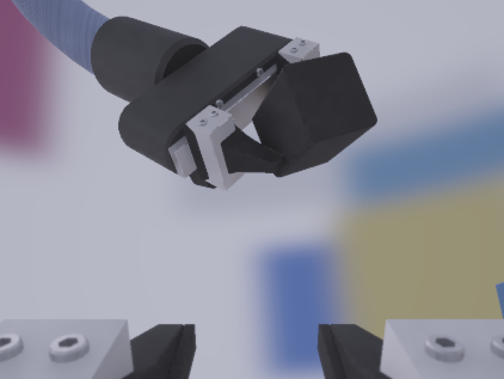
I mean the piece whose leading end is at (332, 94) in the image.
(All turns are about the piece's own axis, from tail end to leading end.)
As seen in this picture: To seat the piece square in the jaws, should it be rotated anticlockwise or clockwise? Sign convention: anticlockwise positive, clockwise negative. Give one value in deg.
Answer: 24
